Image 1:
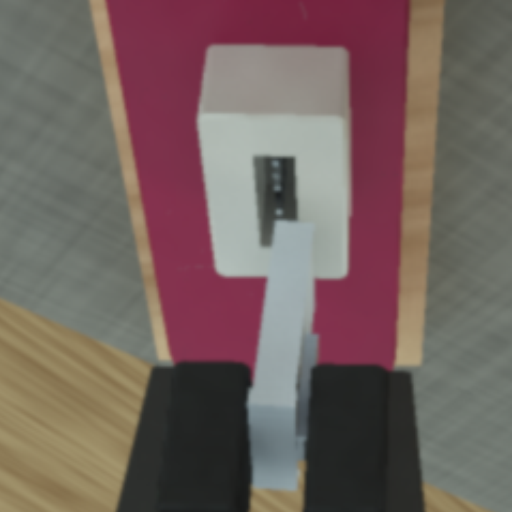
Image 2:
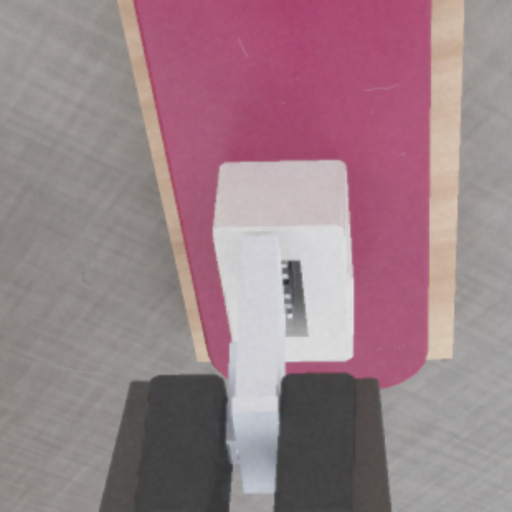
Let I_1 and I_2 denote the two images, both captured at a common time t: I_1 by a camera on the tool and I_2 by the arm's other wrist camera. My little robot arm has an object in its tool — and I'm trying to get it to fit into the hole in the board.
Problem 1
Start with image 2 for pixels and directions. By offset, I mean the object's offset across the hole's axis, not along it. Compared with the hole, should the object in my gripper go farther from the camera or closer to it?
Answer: It should go farther from the camera.
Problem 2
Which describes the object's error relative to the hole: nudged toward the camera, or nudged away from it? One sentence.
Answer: It's nudged toward the camera.
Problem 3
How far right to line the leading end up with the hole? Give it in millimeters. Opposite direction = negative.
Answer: 3.1
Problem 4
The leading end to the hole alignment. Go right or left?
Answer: Right
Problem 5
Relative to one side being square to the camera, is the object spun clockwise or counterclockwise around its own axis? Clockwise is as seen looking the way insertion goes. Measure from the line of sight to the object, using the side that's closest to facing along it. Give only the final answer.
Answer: Counterclockwise
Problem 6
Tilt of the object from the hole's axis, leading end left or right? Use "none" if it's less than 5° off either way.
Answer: none
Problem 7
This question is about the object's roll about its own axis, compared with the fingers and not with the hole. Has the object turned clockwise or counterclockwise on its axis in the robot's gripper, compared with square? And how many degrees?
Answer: 2° clockwise
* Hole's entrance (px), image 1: [276, 203]
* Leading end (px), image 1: [295, 262]
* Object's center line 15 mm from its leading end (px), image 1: [283, 361]
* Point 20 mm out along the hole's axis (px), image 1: [265, 337]
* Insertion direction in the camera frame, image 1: [0.02, -0.81, 0.58]
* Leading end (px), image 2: [264, 275]
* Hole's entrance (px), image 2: [286, 300]
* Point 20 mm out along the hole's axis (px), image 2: [279, 424]
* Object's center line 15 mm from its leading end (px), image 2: [262, 369]
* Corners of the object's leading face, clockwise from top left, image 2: [241, 234], [278, 233], [285, 313], [251, 314]
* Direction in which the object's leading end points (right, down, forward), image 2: [-0.02, -0.81, 0.59]
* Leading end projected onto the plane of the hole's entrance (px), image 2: [265, 261]
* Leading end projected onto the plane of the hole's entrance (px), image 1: [296, 247]
